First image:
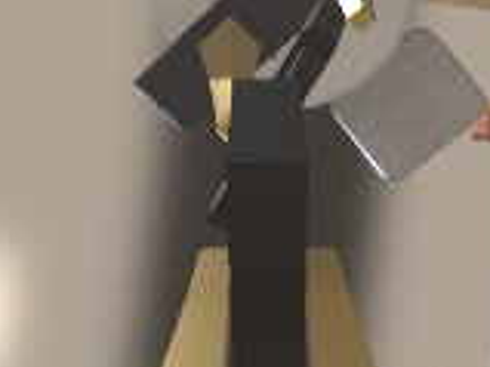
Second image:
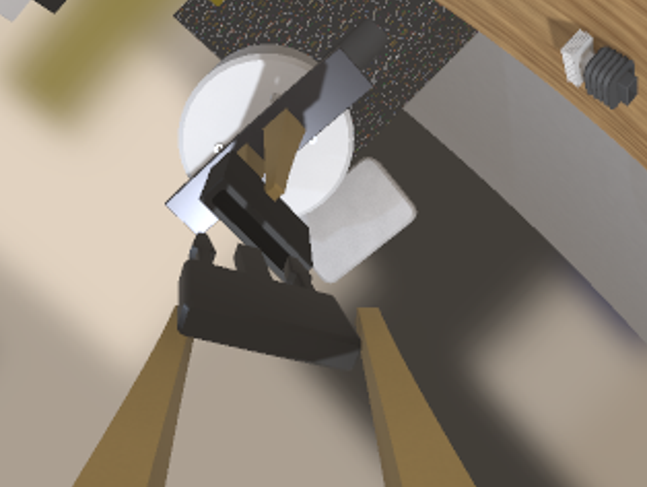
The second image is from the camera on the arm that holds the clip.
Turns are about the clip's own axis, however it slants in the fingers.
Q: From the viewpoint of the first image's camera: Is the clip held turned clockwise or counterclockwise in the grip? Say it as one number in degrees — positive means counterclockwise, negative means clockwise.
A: +18
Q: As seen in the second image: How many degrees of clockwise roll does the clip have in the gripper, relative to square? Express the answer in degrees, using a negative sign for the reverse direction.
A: +18
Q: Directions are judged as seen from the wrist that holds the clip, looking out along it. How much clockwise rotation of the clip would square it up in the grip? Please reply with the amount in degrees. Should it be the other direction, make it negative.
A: -18
